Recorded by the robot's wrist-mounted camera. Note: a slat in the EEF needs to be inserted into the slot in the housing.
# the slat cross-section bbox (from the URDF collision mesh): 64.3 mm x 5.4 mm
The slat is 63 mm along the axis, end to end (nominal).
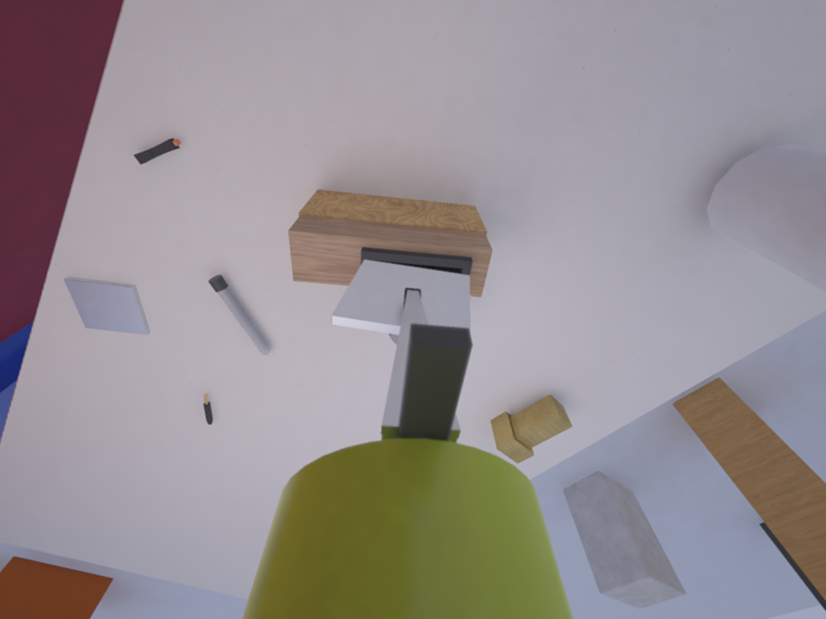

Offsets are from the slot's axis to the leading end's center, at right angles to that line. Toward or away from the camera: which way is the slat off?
Toward the camera

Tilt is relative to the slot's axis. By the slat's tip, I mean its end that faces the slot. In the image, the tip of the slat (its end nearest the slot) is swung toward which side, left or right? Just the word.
right

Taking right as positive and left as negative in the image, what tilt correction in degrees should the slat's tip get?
-7°

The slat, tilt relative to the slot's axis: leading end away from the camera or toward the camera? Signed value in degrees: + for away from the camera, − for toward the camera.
+2

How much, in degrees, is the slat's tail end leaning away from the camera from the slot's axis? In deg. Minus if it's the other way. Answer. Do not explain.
-2

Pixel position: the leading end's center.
(416, 271)

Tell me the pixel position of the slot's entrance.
(416, 268)

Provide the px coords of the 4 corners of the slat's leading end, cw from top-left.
(364, 259), (469, 275), (467, 283), (364, 267)

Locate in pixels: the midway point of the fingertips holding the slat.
(411, 304)

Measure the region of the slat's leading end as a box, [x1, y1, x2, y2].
[364, 259, 469, 283]

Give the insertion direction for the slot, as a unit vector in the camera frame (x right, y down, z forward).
[-0.02, -0.56, 0.83]

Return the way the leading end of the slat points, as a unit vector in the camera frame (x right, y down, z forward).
[0.11, -0.53, 0.84]

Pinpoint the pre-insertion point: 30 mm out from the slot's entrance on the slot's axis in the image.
(416, 290)

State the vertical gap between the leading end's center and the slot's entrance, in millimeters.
30 mm

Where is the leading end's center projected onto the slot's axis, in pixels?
(416, 289)

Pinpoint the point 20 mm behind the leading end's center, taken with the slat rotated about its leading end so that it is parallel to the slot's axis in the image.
(416, 288)
